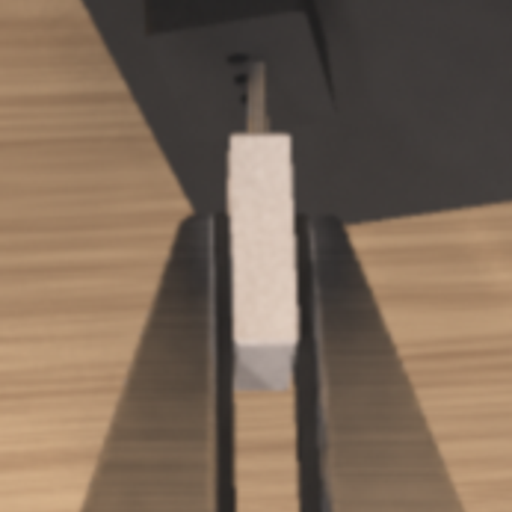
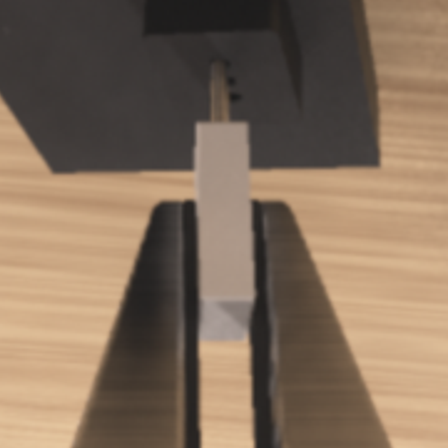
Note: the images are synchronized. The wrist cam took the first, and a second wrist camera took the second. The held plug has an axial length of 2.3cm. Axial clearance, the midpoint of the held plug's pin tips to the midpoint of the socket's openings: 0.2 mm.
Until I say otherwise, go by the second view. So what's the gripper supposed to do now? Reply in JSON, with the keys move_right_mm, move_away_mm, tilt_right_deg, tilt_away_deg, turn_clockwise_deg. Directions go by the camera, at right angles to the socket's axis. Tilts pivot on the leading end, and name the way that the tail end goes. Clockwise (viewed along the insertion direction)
{"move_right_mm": 0.7, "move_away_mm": 0.6, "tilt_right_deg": -4, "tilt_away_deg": 1, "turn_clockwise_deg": -12}
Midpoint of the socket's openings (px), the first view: (245, 80)
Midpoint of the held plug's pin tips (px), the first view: (255, 85)
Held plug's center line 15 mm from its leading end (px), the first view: (260, 262)
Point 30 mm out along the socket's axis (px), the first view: (284, 459)
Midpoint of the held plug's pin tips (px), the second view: (217, 81)
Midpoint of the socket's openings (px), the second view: (225, 81)
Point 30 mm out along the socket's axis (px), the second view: (211, 405)
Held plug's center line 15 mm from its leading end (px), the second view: (222, 231)
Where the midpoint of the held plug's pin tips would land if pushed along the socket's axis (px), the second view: (218, 78)
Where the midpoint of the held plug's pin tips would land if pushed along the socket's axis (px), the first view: (254, 82)
